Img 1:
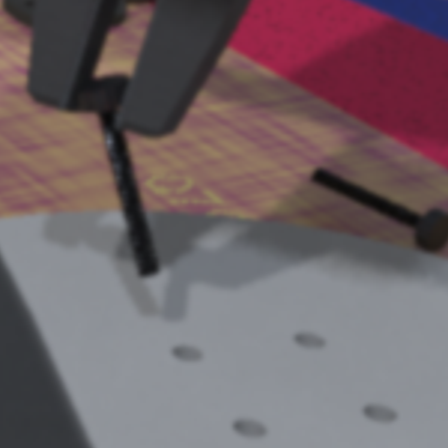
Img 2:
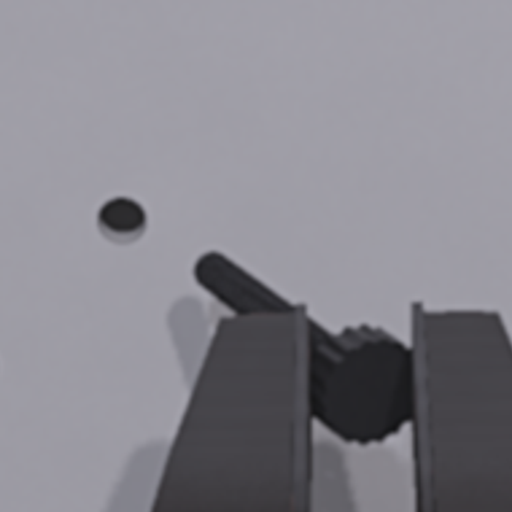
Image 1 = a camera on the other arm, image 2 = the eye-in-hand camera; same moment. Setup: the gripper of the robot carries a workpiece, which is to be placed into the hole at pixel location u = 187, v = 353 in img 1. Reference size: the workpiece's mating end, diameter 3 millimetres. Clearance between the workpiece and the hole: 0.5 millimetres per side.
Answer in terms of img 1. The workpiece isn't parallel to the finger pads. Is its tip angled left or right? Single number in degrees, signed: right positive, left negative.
27

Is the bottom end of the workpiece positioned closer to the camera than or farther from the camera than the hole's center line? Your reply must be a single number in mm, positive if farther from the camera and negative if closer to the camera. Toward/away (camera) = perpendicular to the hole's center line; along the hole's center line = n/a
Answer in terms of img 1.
3

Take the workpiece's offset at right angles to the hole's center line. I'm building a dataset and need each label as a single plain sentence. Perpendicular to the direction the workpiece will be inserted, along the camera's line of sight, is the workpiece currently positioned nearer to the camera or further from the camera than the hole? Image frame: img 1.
It is positioned further from the camera.

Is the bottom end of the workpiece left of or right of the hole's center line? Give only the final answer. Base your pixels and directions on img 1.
left

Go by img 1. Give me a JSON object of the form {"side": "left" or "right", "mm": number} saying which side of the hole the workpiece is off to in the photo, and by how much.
{"side": "left", "mm": 6}

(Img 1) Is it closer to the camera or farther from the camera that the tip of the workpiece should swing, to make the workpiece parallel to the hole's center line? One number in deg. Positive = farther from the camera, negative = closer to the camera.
6

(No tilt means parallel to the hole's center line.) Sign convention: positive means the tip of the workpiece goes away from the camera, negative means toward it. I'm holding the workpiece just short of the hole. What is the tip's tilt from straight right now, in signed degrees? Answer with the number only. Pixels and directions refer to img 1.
-6

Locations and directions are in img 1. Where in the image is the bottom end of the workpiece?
[149, 273]

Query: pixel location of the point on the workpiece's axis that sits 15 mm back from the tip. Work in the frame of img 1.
[121, 164]

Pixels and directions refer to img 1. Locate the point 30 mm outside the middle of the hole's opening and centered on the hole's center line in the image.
[223, 141]

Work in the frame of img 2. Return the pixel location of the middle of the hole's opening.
[122, 221]

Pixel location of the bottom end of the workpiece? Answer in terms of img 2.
[210, 269]

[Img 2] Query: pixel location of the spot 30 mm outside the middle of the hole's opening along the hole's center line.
[110, 365]

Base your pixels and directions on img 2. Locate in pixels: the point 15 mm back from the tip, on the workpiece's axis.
[298, 335]

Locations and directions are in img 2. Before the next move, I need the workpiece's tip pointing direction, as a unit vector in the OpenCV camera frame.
[-0.46, -0.35, 0.82]

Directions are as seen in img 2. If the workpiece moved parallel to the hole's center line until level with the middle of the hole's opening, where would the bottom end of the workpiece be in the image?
[208, 230]

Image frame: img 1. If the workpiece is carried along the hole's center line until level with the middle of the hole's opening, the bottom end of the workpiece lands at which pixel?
[139, 335]
